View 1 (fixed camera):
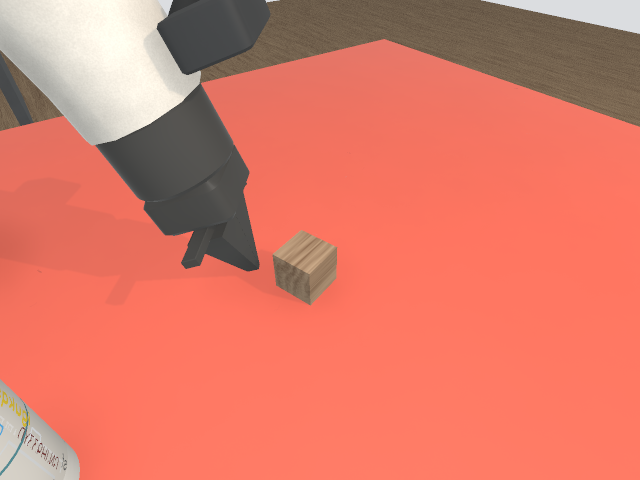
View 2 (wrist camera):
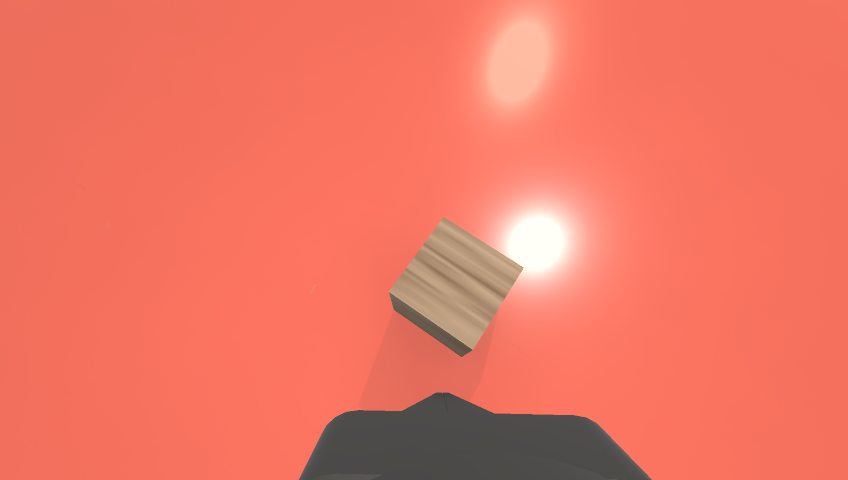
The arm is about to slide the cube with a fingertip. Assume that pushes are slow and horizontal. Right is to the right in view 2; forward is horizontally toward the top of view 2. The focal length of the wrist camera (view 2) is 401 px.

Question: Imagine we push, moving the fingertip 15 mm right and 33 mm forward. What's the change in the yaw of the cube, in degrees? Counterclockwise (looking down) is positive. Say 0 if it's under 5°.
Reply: 38

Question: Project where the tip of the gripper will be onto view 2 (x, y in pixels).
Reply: [479, 312]

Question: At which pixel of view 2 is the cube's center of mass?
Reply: [452, 290]
